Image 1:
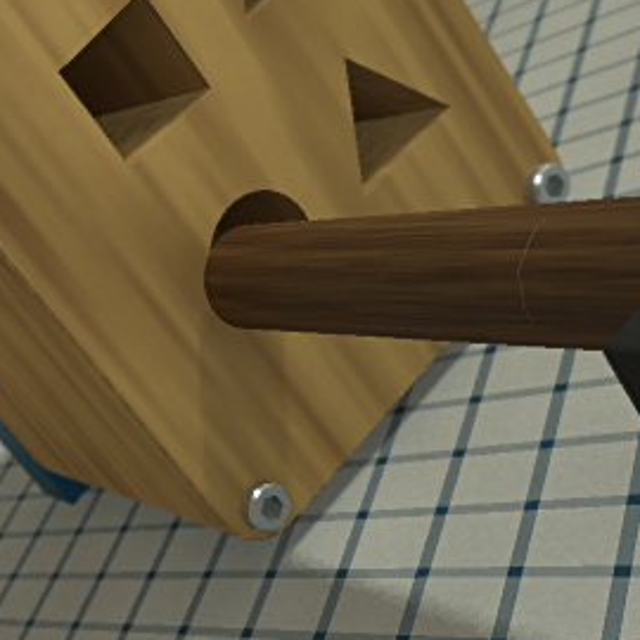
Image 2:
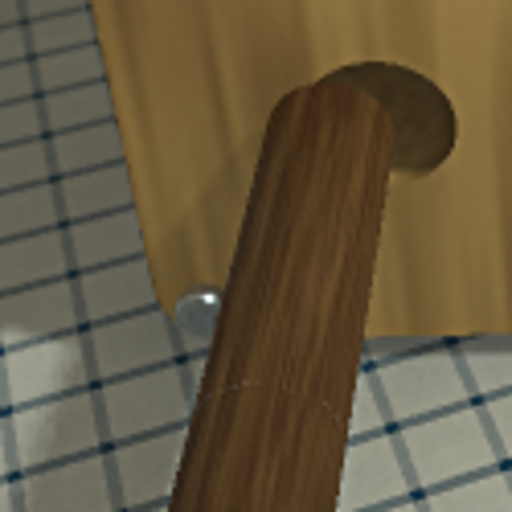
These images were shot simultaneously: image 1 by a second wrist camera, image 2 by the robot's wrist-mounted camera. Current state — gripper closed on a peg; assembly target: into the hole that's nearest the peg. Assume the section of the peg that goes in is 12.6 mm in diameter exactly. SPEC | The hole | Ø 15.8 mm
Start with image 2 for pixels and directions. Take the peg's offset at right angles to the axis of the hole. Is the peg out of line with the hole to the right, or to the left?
left
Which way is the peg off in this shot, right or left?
It's off to the left.
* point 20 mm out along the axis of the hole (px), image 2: (353, 264)
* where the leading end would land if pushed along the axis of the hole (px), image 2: (333, 123)
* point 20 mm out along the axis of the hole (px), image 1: (403, 250)
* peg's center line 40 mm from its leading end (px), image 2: (265, 450)
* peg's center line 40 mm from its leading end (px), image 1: (590, 275)
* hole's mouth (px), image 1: (263, 254)
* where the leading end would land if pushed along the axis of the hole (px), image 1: (239, 277)
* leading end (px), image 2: (331, 133)
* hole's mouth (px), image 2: (378, 125)
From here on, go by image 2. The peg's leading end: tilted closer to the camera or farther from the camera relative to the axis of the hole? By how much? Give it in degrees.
0°
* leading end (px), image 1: (247, 277)
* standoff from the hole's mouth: 1.5 mm
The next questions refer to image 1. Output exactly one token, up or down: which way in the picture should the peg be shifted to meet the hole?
up
